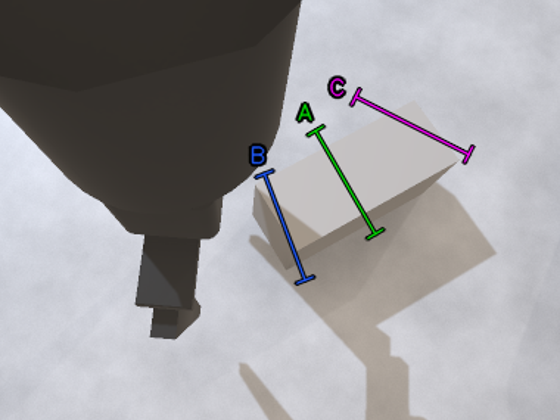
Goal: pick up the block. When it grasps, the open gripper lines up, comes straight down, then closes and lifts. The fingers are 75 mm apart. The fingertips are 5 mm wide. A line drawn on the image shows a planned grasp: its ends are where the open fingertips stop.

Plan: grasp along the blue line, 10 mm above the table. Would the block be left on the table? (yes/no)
no
